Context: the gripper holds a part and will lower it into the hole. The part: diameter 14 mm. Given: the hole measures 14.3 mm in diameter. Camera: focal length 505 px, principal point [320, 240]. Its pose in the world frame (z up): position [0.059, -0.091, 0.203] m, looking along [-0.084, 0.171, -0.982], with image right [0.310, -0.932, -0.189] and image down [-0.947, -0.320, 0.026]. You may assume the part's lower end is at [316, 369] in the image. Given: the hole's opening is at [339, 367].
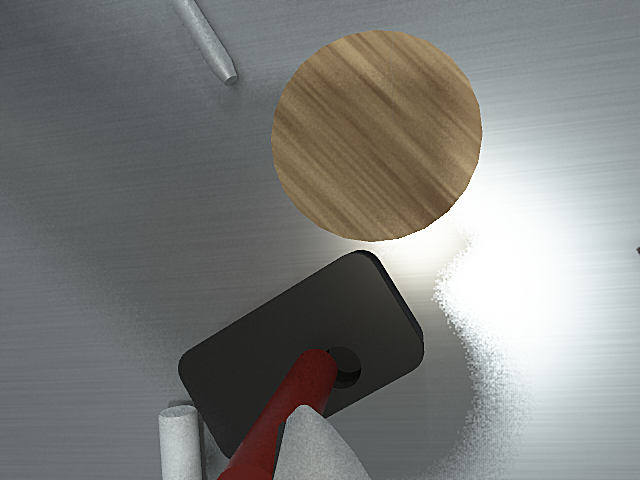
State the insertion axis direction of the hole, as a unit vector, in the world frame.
[0.00, 0.00, -1.00]

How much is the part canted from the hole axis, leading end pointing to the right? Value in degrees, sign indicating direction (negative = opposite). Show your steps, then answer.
Leading end at [316, 369]
50 mm back along its center line: [278, 442]
If it were straight, that would be at [272, 431]
The difference has a component of 5.6 px to the right
At about 4.27 px/mm, that's 5.6 / 4.27 = 1.3 mm
Its tail end leans asin(1.3 / 50) = 1° that way, so its leading end points to the left
=> -1

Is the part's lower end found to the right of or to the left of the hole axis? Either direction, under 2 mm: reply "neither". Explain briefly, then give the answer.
Leading end at [316, 369], hole at [339, 367]
Gap along the axis ≈ 6.5 mm
Pushed straight in, it lands at [319, 364]
Its miss has a component of 20.1 px to the left
Scale that way ≈ 2.94 px/mm
Offset = 20.1 / 2.94 = 6.8 mm
=> left

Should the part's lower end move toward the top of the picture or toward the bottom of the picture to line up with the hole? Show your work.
Leading end at [316, 369], hole at [339, 367]
Gap along the axis ≈ 6.5 mm
Pushed straight in, it lands at [319, 364]
Its miss has a component of 2.1 px toward the top of the picture
Scale that way ≈ 2.96 px/mm
Offset = 2.1 / 2.96 = 0.7 mm
=> down

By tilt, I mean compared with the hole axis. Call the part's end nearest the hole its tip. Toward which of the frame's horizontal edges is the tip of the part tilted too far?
Toward the top edge

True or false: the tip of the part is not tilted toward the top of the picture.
False

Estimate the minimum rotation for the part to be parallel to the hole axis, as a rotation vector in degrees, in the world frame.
[-2, 2, 0]

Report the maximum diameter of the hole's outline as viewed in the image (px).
43

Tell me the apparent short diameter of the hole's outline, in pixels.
41

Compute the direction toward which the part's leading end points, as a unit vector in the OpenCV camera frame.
[0.16, -0.08, 0.98]

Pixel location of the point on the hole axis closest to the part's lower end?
[336, 373]
